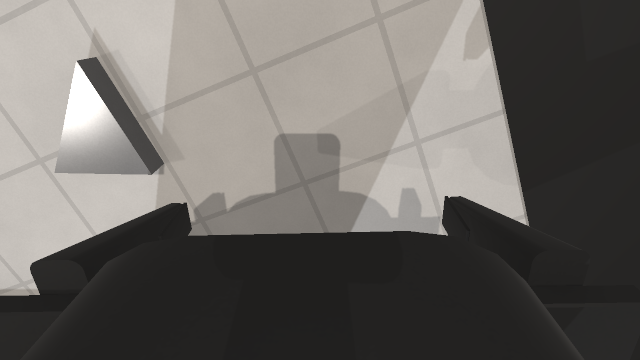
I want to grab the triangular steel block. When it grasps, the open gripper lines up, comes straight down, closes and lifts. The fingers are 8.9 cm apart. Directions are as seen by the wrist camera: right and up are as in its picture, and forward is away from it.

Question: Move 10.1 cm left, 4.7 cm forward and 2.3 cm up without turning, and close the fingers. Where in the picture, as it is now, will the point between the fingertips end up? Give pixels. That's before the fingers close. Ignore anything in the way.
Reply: (103, 155)

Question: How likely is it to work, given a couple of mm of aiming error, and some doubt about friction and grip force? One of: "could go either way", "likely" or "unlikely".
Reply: likely
